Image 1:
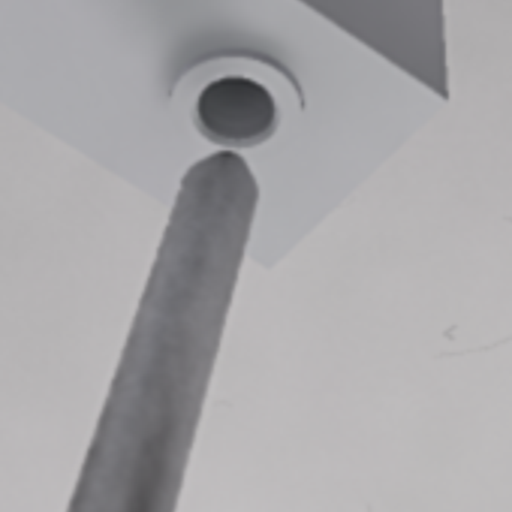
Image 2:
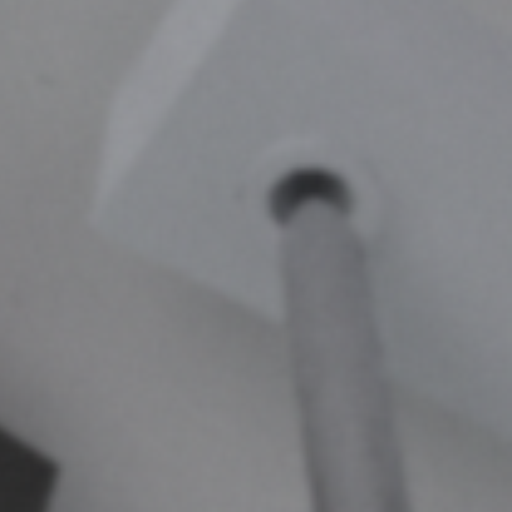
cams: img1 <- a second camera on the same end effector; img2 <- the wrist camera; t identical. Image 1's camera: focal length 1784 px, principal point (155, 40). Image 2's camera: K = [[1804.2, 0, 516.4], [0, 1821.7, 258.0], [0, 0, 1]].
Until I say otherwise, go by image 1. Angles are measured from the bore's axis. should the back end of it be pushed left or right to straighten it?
right
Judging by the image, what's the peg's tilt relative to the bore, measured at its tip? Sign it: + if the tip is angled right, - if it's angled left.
6°
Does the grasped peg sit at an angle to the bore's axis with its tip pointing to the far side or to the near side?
Far side
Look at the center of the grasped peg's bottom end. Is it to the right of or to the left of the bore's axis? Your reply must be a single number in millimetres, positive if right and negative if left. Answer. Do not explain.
0
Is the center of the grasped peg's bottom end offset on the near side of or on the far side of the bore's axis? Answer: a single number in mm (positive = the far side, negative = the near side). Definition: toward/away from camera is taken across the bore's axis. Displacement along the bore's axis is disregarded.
2
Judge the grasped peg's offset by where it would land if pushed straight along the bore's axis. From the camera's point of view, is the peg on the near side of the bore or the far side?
The far side.
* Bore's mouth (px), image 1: (235, 112)
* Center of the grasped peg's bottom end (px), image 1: (227, 168)
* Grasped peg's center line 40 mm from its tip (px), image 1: (134, 467)
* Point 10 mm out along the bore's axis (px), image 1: (227, 183)
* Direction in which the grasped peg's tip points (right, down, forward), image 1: [0.19, -0.42, 0.89]
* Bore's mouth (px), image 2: (311, 207)
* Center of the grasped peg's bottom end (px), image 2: (314, 217)
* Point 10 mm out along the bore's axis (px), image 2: (312, 276)
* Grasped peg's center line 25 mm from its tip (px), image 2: (352, 451)
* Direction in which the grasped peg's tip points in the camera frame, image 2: [-0.19, -0.65, 0.73]
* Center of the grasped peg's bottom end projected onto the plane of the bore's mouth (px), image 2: (313, 183)
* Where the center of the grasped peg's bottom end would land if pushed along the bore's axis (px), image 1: (231, 132)
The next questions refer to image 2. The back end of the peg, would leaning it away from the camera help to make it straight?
No
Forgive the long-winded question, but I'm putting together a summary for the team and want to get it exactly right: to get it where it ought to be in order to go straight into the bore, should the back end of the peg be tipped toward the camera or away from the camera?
Toward
